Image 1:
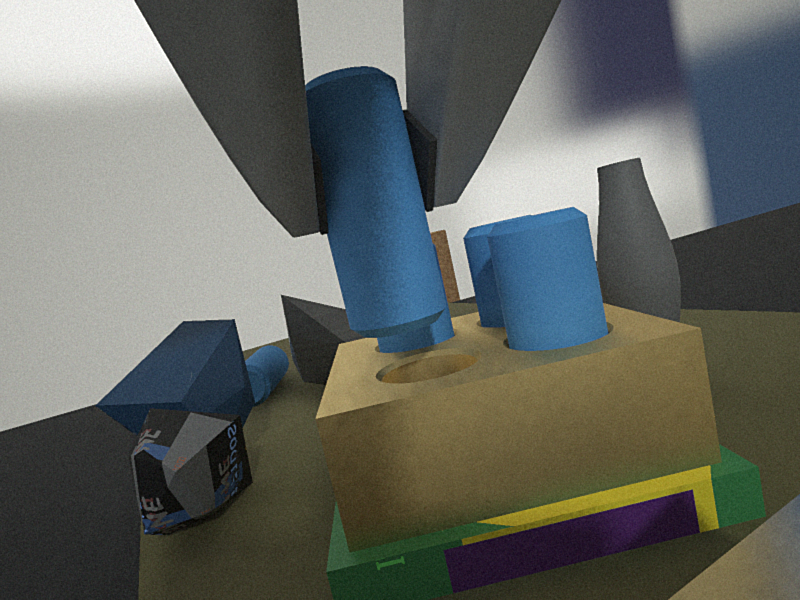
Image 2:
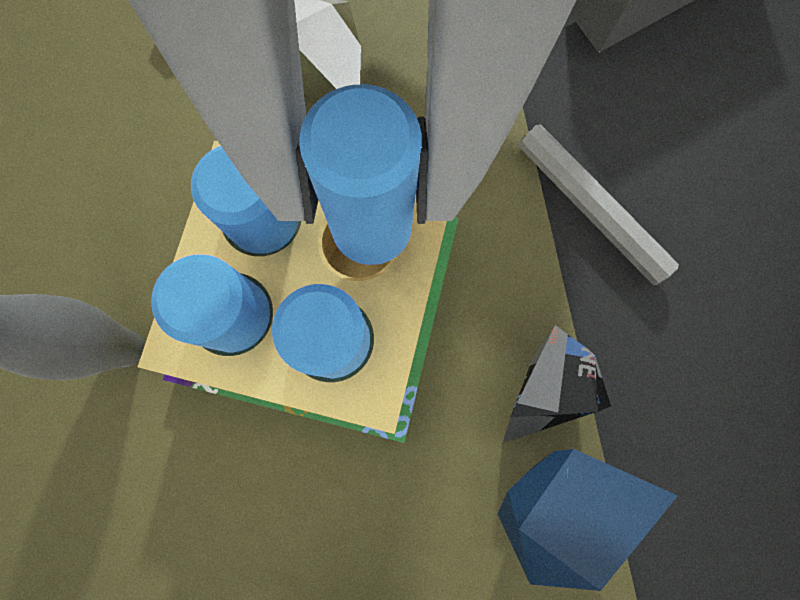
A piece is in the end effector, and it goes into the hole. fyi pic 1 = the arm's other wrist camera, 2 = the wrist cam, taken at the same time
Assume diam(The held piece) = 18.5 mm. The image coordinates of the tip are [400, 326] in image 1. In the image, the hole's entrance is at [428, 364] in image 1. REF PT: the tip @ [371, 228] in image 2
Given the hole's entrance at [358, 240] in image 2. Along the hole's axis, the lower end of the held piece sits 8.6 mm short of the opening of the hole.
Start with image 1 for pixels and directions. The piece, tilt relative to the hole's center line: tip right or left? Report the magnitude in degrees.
0°

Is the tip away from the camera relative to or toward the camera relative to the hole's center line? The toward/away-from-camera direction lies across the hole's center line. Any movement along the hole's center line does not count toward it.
Toward

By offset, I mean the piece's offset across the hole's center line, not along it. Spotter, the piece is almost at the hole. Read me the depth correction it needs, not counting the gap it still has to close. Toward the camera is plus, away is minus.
-1 mm

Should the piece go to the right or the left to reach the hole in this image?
The right

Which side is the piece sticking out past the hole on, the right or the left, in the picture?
left

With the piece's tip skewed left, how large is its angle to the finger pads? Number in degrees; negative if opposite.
-1

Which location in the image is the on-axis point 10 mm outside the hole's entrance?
[416, 314]

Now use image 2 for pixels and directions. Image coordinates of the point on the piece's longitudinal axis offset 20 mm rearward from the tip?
[367, 196]

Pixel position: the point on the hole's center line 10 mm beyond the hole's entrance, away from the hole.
[355, 228]

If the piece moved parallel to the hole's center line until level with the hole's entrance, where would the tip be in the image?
[373, 239]

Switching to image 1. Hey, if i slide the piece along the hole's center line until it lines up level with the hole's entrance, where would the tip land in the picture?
[410, 370]
